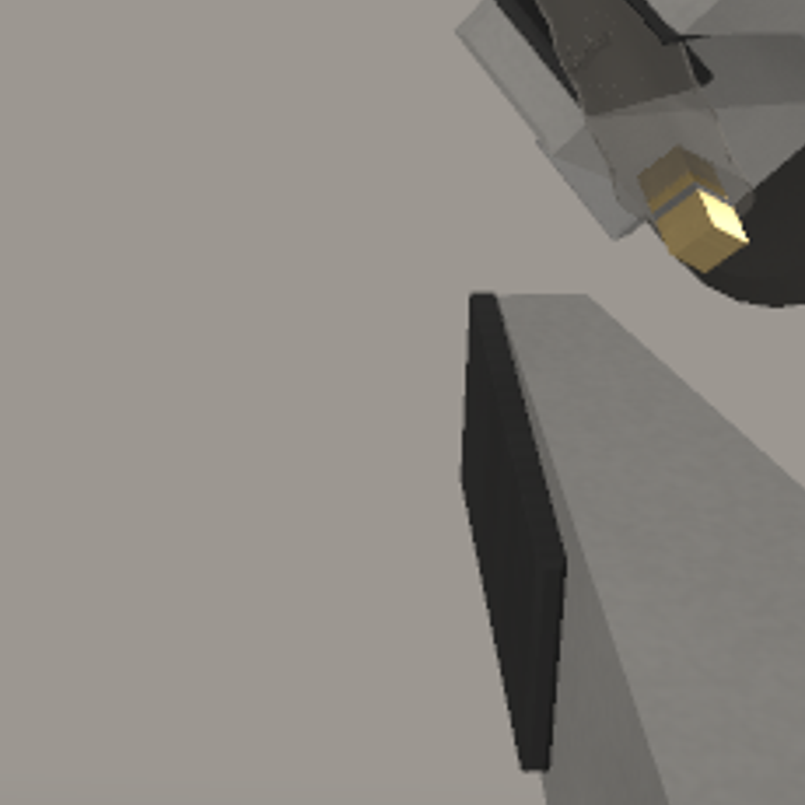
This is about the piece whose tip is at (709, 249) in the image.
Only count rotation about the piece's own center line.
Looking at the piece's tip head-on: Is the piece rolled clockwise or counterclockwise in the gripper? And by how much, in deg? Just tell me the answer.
Clockwise, 6°
